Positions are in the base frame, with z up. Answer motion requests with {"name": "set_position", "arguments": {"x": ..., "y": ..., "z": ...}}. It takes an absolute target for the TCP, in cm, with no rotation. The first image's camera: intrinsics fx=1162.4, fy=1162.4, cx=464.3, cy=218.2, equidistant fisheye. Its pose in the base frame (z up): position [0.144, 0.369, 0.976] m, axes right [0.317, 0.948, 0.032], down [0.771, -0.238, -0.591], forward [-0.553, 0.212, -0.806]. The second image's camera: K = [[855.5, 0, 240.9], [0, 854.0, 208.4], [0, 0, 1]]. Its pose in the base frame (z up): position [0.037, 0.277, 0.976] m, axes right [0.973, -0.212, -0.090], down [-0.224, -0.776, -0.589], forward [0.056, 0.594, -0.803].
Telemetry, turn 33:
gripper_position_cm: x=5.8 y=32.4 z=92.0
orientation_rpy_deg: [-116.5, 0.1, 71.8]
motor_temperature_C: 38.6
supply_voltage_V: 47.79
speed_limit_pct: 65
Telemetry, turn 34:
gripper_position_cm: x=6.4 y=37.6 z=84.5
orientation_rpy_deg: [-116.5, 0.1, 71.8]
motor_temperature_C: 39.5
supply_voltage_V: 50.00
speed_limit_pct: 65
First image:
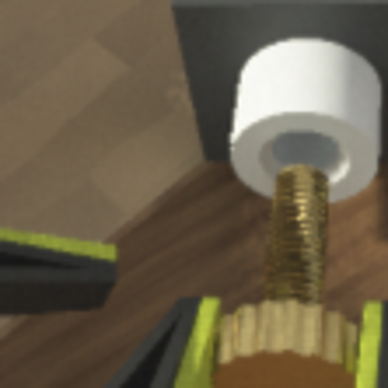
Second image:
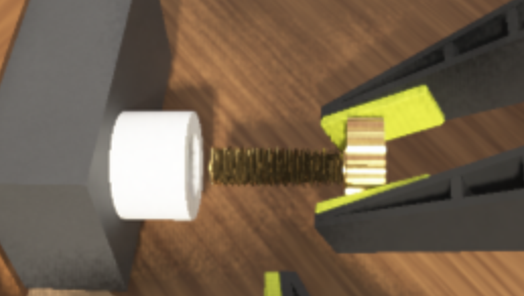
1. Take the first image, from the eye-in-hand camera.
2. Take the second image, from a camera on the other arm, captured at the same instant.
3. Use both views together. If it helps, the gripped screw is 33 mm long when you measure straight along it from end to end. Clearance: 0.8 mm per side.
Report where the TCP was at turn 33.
x=5.8 y=32.4 z=92.0

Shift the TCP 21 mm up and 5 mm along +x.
{"name": "set_position", "arguments": {"x": 6.9, "y": 37.6, "z": 86.6}}
